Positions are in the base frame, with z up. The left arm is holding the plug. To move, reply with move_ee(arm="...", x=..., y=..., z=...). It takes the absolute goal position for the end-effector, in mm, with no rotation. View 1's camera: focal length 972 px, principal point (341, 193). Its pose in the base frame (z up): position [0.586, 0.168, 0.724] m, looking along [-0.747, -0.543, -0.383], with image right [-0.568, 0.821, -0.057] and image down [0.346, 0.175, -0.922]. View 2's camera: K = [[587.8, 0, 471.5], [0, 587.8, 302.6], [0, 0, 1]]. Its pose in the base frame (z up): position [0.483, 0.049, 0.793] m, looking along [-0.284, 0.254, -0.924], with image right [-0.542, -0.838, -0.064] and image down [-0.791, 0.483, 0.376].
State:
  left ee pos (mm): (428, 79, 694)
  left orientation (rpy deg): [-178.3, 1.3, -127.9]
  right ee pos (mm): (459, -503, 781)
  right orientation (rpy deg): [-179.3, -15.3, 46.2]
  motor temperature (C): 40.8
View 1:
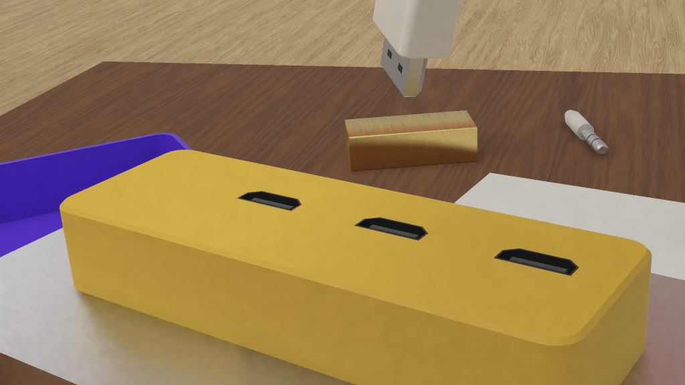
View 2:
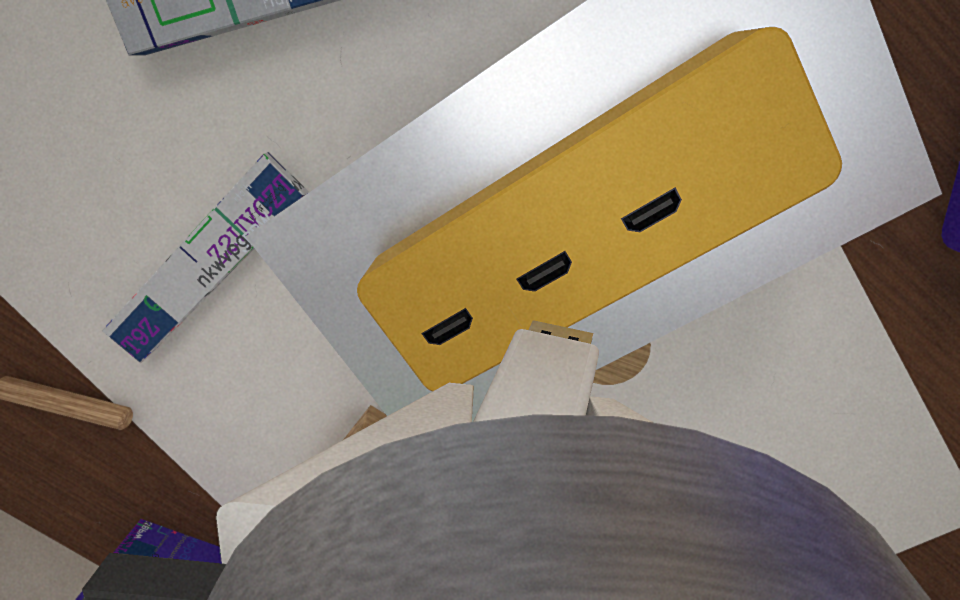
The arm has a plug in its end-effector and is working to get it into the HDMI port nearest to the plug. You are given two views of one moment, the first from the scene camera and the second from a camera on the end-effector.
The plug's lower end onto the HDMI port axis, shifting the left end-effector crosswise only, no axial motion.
move_ee(arm="left", x=433, y=79, z=694)
